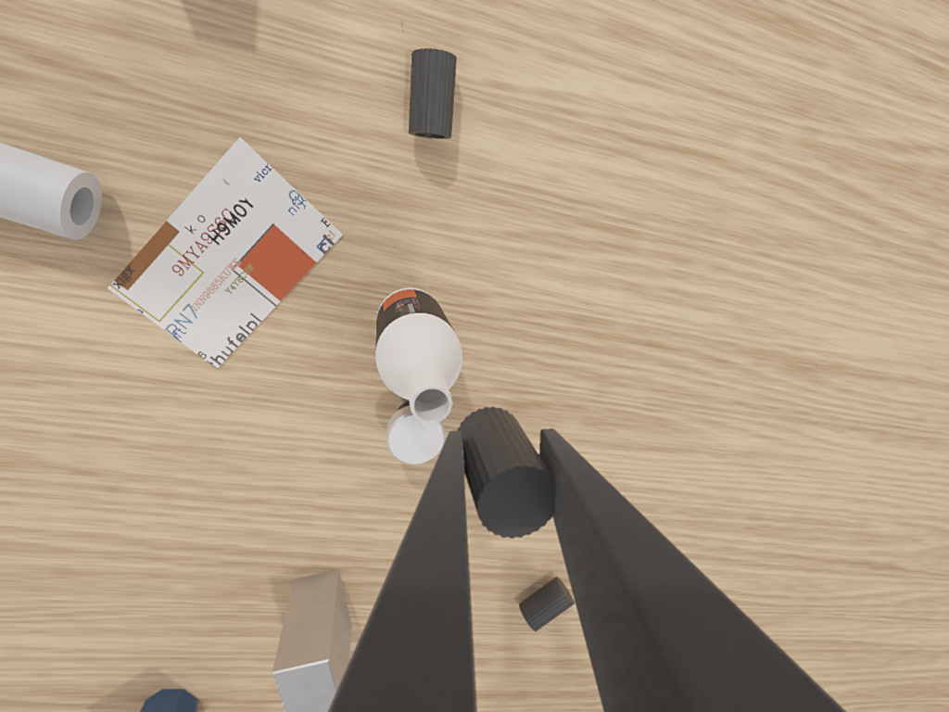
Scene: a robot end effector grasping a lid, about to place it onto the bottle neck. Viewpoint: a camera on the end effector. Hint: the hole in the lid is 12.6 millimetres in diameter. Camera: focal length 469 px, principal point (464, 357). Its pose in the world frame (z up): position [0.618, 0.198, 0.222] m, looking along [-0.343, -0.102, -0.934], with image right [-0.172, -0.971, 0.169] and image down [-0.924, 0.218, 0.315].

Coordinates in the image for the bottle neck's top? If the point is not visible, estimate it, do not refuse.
(431, 404)
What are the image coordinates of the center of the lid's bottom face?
(488, 437)
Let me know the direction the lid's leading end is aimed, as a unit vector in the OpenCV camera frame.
[-0.17, -0.32, 0.93]
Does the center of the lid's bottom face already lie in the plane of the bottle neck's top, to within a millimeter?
no
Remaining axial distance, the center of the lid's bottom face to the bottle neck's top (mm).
13.6 mm
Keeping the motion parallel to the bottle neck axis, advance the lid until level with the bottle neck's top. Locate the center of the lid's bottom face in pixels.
(478, 415)
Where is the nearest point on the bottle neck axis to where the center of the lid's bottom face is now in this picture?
(437, 426)
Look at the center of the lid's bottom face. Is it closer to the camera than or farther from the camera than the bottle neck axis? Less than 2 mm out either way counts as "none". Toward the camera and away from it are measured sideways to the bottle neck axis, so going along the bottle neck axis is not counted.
farther
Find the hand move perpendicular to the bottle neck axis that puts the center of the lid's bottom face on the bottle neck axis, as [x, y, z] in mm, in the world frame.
[6.7, 12.7, 0.0]
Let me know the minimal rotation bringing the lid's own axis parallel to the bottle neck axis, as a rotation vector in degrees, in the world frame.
[0, 0, 0]
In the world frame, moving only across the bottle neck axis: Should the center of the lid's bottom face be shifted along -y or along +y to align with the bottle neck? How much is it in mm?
+y, 12.7 mm
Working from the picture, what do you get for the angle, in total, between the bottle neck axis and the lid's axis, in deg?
0°
